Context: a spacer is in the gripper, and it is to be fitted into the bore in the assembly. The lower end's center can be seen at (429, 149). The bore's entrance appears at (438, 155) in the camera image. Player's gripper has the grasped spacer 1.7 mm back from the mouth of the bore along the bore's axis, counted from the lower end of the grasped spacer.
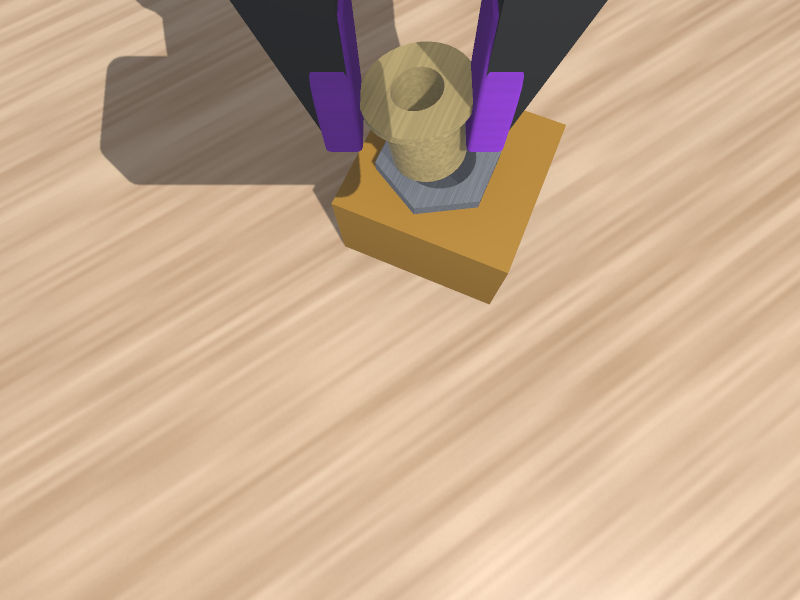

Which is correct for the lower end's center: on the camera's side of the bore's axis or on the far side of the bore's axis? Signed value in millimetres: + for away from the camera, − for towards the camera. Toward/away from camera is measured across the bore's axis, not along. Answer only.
0.3

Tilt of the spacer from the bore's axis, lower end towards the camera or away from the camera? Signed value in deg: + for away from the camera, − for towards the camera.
-1

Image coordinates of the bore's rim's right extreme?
(476, 158)

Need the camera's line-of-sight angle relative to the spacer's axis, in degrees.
37 deg

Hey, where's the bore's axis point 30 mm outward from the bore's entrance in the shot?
(449, 62)

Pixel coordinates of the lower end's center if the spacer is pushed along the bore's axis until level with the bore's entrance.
(428, 153)

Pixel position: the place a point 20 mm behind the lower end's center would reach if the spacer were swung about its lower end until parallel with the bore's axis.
(433, 91)
